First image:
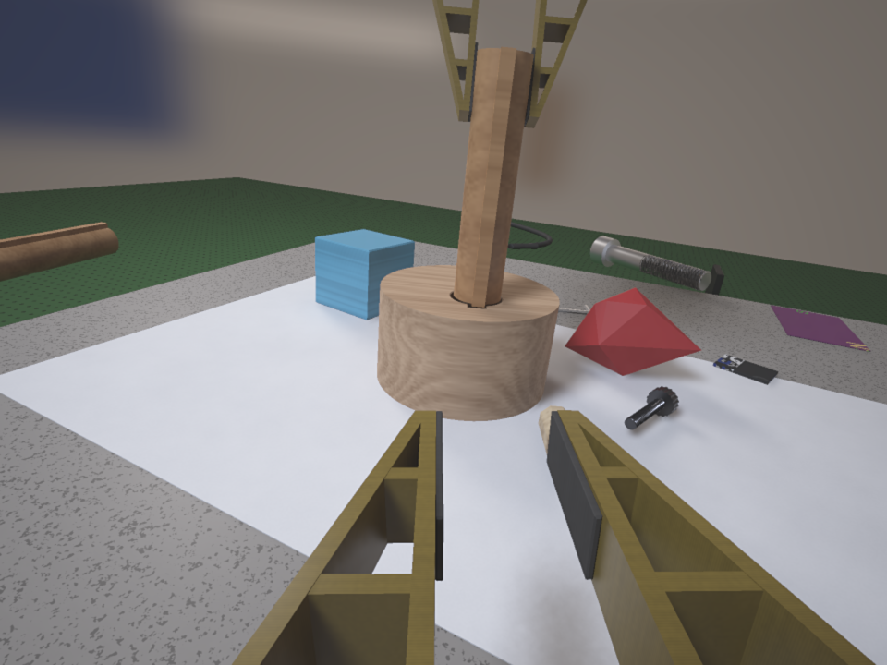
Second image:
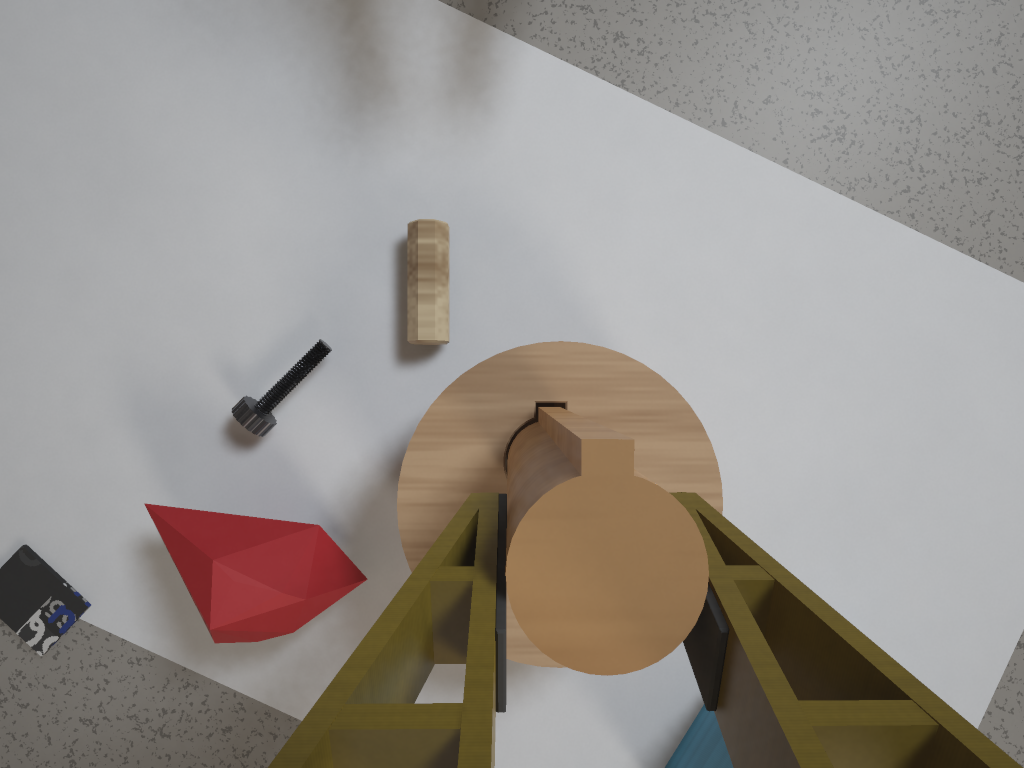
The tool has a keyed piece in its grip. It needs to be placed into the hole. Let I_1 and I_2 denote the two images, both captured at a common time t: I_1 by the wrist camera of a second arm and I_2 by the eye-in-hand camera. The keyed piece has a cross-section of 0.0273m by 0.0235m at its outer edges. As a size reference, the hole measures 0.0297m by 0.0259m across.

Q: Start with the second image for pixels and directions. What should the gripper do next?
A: It's lined up and straight, so slide it straight in.
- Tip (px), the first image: (477, 296)
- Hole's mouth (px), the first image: (476, 296)
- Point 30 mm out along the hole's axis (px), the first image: (482, 237)
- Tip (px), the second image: (549, 461)
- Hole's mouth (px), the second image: (550, 461)
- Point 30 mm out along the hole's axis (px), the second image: (559, 476)
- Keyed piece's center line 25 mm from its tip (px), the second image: (555, 474)
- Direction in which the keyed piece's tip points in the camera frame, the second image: [-0.02, 0.00, 1.00]
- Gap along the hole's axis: 0.2 mm
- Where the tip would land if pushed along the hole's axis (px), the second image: (549, 461)
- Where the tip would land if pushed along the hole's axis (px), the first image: (477, 296)

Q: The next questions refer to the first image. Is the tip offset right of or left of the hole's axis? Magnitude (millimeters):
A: 0.5 mm right
